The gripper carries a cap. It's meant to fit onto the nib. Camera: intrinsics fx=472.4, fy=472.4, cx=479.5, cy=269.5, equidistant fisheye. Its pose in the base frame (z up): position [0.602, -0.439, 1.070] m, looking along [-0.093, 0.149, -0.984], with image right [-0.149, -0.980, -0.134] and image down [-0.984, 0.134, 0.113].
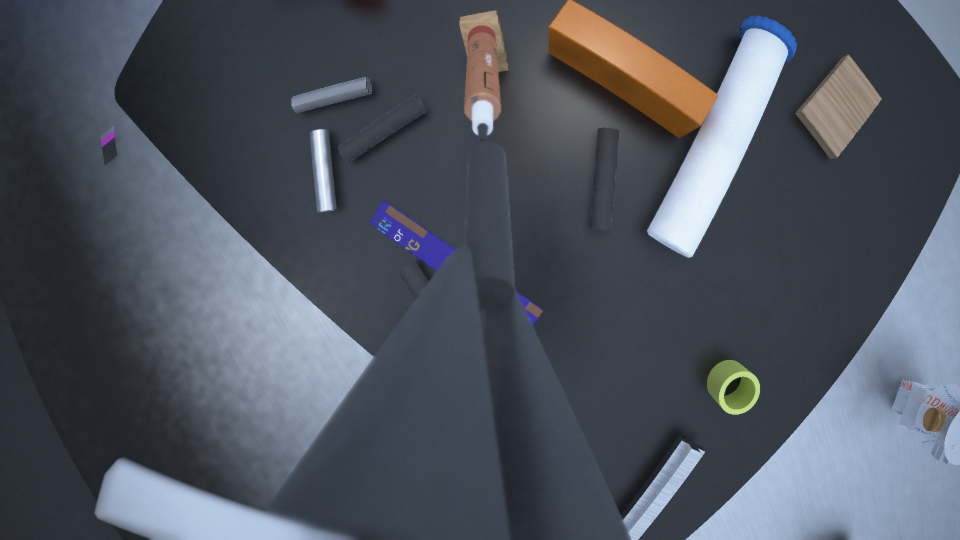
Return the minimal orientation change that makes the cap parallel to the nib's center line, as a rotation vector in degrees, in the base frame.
[0, 0, 0]

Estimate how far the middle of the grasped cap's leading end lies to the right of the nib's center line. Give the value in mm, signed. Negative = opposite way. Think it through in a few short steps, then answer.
Leading end at (486, 156), nib at (482, 141)
Gap along the axis ≈ 7.0 mm
Pushed straight on, it lands at (486, 144)
Its miss has a component of 3.4 px to the right
Scale that way ≈ 3.21 px/mm
Offset = 3.4 / 3.21 = 1.1 mm
Answer: 1.1

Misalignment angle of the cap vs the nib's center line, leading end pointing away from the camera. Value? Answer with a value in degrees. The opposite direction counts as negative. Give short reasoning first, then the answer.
Leading end at (486, 156)
50 mm back along its center line: (488, 283)
If it were straight, that would be at (488, 283)
The difference has a component of 0.0 px further from the camera
At about 2.89 px/mm, that's 0.0 / 2.89 = 0.0 mm
Its rear end leans asin(0.0 / 50) = 0° that way
Answer: 0

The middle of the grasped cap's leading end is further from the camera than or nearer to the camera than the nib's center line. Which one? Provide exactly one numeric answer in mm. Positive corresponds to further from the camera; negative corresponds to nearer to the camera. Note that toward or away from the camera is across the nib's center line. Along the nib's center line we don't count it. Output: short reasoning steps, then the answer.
Leading end at (486, 156), nib at (482, 141)
Gap along the axis ≈ 7.0 mm
Pushed straight on, it lands at (486, 144)
Its miss has a component of 2.9 px further from the camera
Scale that way ≈ 2.67 px/mm
Offset = 2.9 / 2.67 = 1.1 mm
Answer: 1.1

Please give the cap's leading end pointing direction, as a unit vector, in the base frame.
[0.67, 0.00, -0.74]
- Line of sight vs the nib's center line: 32 deg
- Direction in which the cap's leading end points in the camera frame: [0.00, -0.74, 0.67]
